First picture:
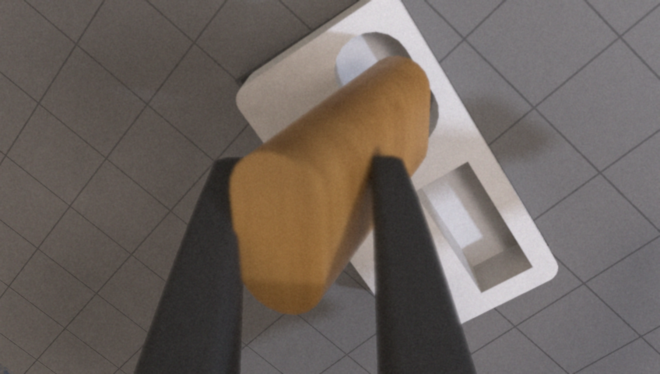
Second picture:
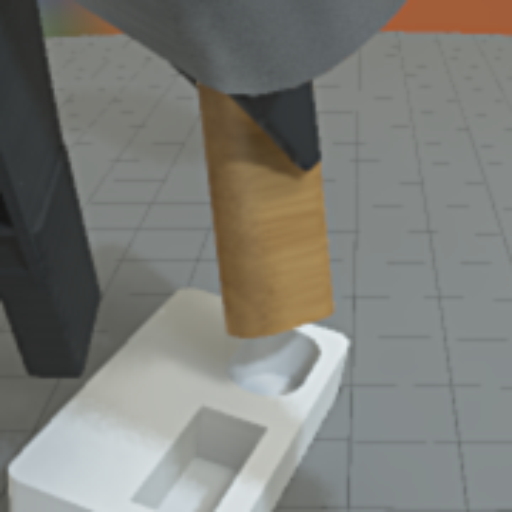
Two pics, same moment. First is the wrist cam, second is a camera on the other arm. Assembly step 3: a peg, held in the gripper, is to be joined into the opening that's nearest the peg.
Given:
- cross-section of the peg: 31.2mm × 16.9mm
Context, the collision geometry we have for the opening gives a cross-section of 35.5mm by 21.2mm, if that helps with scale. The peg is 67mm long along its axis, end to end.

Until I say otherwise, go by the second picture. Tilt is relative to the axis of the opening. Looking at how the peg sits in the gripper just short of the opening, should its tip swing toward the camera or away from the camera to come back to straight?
Its tip should swing 13° away from the camera.

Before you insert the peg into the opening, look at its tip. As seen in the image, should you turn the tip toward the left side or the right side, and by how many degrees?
The left side, 15 degrees

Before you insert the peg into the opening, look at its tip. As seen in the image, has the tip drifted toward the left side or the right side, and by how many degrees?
The right side, 15 degrees

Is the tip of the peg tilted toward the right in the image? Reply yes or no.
yes

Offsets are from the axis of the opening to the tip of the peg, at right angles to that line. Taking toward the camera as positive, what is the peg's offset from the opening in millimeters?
3.2 mm

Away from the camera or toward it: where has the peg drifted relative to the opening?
Toward it

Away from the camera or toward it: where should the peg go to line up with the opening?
Away from it
